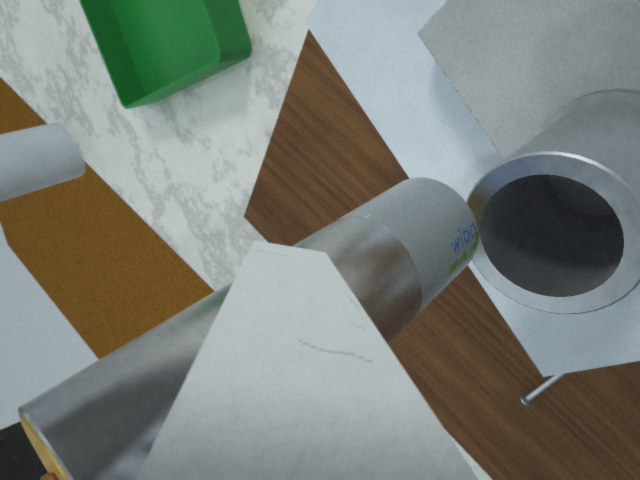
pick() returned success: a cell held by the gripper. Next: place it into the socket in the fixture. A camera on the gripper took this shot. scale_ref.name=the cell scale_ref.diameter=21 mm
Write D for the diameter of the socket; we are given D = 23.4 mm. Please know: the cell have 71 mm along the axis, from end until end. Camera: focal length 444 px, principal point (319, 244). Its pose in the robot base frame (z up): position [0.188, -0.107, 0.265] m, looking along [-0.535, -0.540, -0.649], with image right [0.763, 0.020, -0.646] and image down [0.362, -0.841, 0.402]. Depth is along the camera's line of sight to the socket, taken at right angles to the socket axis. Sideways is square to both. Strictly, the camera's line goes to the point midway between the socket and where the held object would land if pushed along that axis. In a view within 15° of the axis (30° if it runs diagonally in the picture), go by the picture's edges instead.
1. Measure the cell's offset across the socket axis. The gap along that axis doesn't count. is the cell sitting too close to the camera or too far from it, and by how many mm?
too far from the camera, 12.6 mm

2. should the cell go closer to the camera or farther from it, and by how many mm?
closer to the camera, 12.6 mm

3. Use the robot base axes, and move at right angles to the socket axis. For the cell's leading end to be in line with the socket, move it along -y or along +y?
+y

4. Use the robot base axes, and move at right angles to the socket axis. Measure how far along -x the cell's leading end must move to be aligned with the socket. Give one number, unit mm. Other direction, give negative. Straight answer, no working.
-20.1

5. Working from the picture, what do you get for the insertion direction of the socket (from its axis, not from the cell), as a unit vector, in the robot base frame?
[0.00, 0.00, -1.00]

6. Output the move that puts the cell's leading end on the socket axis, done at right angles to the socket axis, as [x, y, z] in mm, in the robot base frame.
[20.1, 3.8, 0.0]

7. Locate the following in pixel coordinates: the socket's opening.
(544, 238)

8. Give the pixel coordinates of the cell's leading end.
(427, 227)

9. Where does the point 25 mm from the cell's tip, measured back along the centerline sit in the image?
(352, 285)

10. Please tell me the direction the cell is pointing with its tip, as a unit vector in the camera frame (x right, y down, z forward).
[0.65, -0.40, 0.65]

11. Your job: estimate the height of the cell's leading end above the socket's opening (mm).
4.5

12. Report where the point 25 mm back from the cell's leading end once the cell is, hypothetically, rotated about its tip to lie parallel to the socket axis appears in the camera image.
(352, 285)

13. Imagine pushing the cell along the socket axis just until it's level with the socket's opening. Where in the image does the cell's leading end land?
(438, 219)
